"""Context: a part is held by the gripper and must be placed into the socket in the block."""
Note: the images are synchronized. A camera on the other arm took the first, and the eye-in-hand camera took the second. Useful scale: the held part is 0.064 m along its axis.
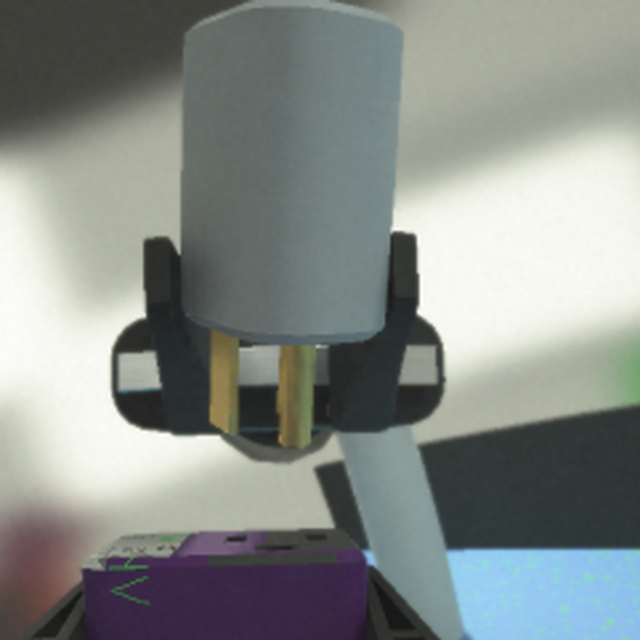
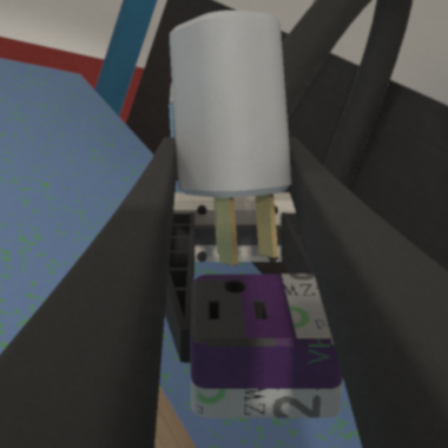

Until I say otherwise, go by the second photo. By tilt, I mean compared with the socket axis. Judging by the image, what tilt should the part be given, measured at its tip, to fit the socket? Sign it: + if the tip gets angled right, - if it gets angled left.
-4.9°
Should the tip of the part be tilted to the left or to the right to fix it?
The tip should be tilted to the left.
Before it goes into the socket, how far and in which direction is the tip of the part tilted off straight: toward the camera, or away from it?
19.8° toward the camera
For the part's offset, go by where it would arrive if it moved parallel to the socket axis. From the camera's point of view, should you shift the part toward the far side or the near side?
The far side
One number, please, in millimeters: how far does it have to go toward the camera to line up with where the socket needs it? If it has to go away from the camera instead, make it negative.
-6 mm
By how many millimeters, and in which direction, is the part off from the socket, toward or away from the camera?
6 mm toward the camera
